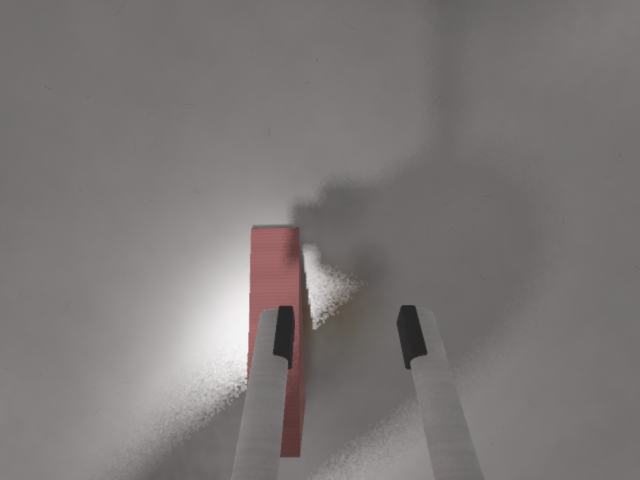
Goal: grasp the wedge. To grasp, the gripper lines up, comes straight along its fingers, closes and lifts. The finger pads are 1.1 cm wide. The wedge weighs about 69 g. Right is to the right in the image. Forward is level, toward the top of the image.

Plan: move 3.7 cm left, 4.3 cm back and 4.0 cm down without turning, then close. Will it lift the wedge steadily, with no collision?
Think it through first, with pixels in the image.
Open fingertips: (238, 356) and (315, 356)
Their height above the table: 1.6 cm
Way in: clear.
The fingers overlap it by 2.9 cm from their tips.
Width at the pads: 2.8 cm
Once gripped, the pads press on it head-on.
Weight: about 69 g
Center of mass: (277, 355)
The pads can hold that.
Answer: Yes.

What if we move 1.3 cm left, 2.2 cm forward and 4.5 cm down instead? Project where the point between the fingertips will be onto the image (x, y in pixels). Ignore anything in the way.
(318, 247)

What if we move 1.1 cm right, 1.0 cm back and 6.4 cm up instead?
(413, 464)

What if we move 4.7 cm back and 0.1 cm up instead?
(344, 415)
